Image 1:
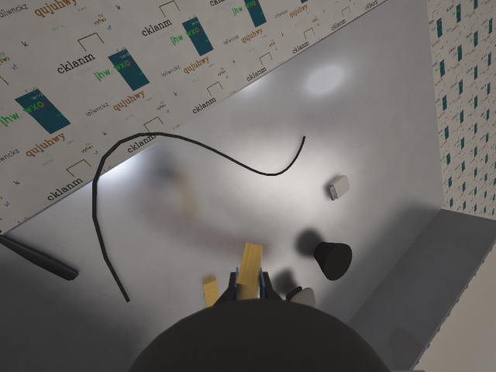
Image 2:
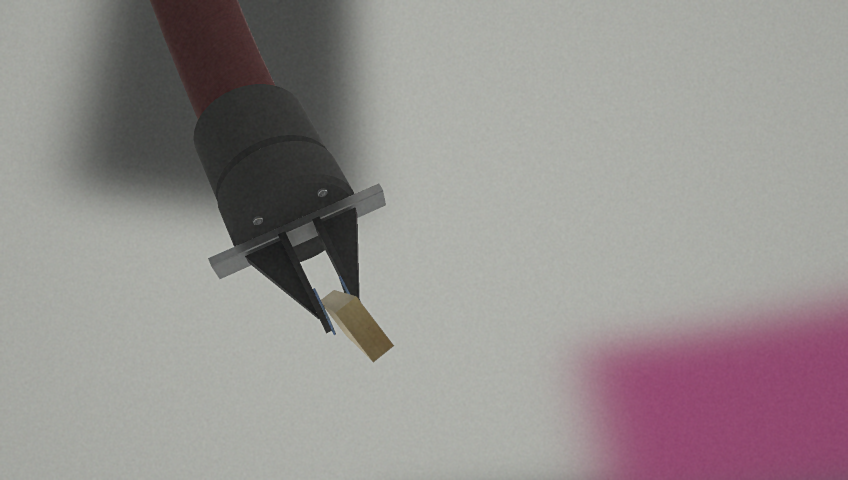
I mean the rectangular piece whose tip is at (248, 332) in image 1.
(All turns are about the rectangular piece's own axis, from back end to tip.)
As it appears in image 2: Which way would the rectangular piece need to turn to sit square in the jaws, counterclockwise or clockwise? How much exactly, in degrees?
13 degrees clockwise

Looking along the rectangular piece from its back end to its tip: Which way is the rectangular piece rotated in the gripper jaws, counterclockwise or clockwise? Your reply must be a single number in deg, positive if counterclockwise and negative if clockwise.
-13

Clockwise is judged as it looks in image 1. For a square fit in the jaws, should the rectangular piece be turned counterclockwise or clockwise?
Counterclockwise
